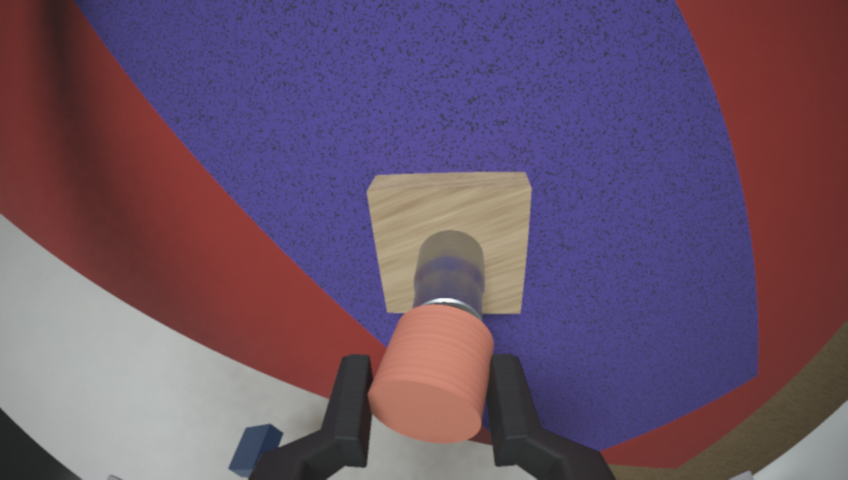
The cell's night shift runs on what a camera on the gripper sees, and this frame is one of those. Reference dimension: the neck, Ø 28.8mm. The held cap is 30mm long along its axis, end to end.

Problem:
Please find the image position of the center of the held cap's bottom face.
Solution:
(444, 341)

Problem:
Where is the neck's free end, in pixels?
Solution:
(445, 327)

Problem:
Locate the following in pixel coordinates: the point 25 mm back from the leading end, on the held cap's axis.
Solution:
(426, 402)

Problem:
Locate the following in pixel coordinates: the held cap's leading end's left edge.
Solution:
(396, 331)

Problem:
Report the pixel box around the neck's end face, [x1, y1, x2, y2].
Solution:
[410, 301, 480, 350]

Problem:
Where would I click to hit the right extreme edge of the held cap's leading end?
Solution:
(493, 349)

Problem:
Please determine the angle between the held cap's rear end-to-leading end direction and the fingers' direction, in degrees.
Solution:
14.0°

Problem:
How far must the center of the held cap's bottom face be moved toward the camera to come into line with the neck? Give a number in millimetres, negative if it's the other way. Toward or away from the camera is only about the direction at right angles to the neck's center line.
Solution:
-12

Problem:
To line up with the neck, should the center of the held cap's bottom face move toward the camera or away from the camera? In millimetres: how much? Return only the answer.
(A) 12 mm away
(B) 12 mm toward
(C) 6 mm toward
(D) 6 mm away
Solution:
A

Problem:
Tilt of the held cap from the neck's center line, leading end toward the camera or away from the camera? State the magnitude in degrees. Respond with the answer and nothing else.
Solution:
Toward, 1.1°

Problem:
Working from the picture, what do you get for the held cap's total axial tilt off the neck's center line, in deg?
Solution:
8.1°
